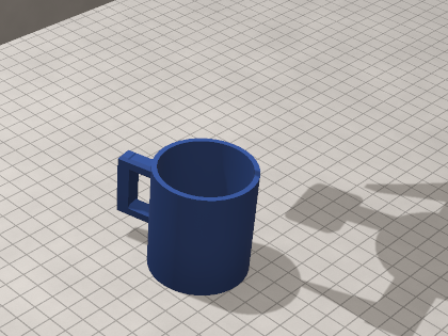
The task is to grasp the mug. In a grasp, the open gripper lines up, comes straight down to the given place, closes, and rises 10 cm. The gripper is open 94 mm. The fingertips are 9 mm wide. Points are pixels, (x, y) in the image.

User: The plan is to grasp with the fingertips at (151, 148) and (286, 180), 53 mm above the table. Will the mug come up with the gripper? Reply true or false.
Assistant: false
